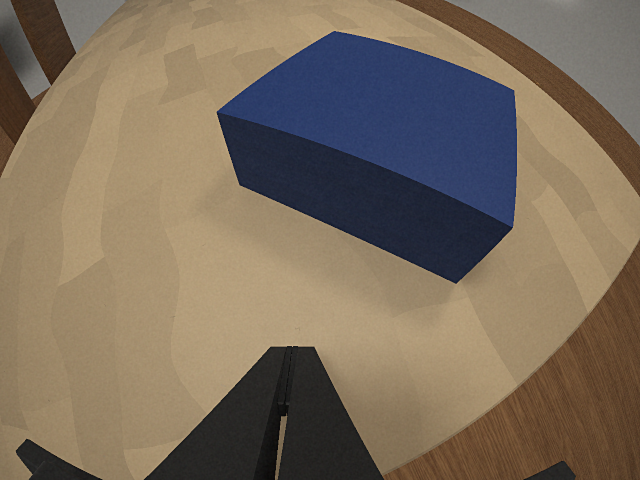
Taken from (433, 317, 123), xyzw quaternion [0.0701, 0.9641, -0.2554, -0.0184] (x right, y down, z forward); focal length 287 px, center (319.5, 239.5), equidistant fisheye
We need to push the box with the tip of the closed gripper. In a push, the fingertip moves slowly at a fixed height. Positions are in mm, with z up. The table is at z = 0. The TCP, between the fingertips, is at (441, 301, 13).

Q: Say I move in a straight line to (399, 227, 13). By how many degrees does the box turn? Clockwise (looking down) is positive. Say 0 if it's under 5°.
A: 0

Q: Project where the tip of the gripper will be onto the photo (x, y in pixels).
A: (362, 187)

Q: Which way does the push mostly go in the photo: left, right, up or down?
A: up

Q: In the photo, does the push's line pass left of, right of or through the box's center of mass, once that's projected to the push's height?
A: Through it
